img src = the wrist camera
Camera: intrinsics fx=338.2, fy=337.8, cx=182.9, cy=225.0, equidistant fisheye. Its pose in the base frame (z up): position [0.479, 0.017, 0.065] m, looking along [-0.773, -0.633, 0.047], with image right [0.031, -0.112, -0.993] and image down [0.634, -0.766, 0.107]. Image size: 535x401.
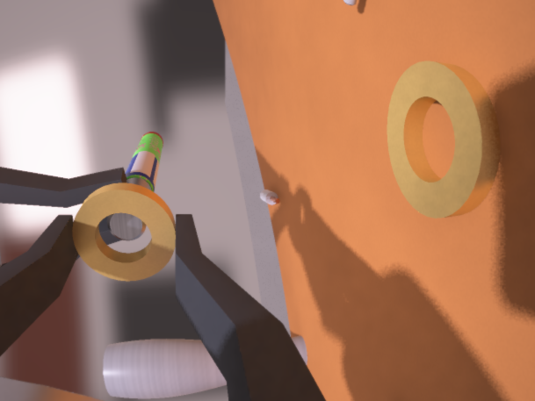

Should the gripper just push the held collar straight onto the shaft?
Yes. It's lined up and straight, so slide it straight on.
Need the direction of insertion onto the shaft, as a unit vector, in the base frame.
[-0.98, -0.21, 0.01]
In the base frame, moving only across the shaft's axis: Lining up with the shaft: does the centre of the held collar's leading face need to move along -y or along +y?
+y
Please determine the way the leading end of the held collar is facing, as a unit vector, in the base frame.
[-0.98, -0.20, 0.00]
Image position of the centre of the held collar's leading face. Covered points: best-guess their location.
(125, 229)
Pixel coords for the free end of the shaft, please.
(125, 225)
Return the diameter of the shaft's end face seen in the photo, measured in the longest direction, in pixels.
33 px
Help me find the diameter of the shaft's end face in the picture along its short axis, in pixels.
29 px
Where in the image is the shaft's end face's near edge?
(130, 210)
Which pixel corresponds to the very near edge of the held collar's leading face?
(139, 185)
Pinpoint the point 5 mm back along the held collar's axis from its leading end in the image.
(123, 236)
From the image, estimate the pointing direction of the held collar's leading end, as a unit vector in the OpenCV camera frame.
[-0.01, -0.47, 0.88]
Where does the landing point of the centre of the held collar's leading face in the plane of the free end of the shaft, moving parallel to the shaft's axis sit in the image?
(125, 229)
